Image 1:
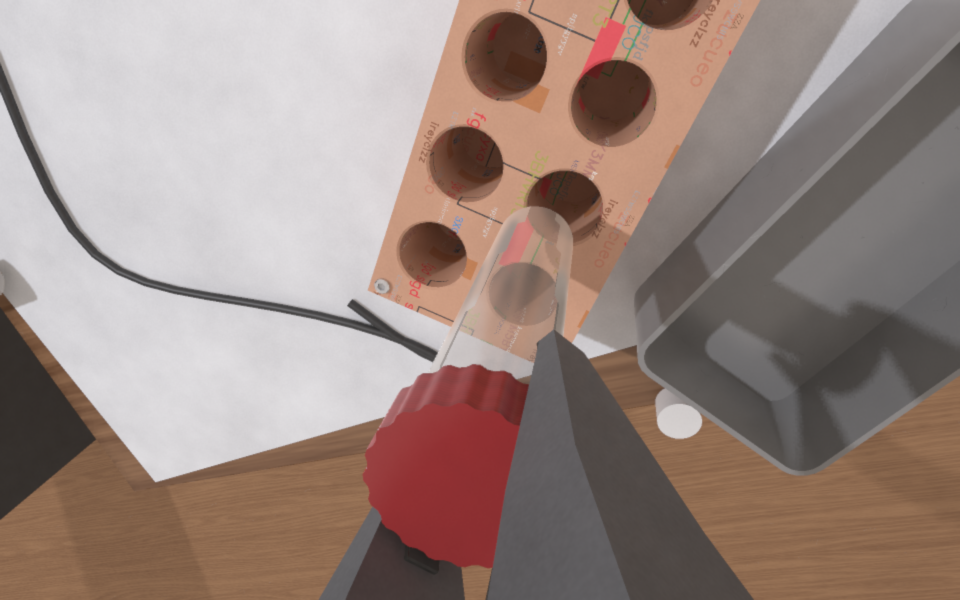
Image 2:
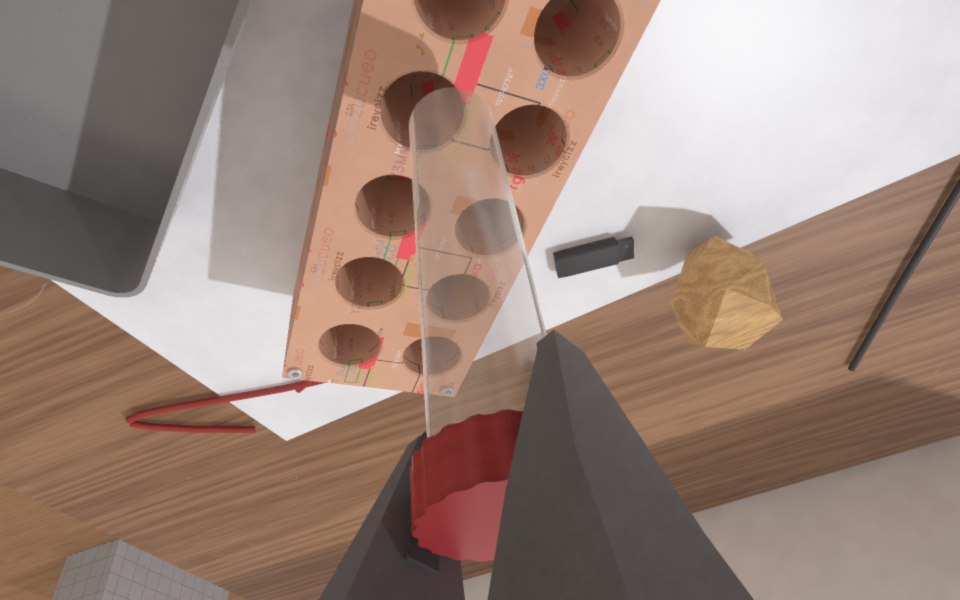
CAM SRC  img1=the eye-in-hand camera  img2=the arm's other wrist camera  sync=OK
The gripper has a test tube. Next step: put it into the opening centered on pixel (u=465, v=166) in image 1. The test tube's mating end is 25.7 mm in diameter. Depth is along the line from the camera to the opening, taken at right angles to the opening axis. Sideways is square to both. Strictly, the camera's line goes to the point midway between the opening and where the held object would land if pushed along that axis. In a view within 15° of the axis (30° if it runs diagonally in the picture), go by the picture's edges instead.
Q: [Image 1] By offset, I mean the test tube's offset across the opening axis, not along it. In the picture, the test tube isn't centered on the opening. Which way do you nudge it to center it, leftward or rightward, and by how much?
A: Leftward, 34.9 mm

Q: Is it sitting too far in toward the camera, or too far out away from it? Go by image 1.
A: Too far out away from it

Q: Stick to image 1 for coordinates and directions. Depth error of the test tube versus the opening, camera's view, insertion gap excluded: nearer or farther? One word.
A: farther

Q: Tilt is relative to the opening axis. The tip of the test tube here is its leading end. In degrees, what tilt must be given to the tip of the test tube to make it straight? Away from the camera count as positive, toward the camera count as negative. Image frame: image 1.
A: -3°

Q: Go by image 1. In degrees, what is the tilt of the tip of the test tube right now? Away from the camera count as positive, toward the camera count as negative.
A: +3°

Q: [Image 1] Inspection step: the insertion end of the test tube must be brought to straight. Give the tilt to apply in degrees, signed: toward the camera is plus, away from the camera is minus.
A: 3°
